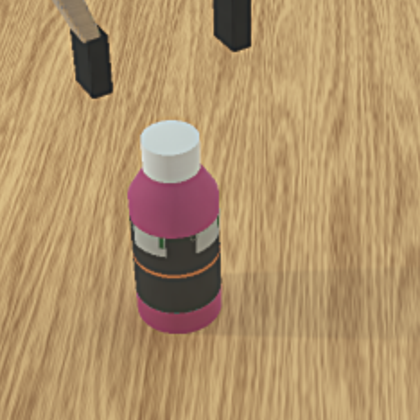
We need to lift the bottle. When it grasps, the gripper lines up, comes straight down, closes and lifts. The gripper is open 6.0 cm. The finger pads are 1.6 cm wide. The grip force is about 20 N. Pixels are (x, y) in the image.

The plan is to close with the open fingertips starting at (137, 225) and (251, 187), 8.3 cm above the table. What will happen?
It slips out as the fingers close.
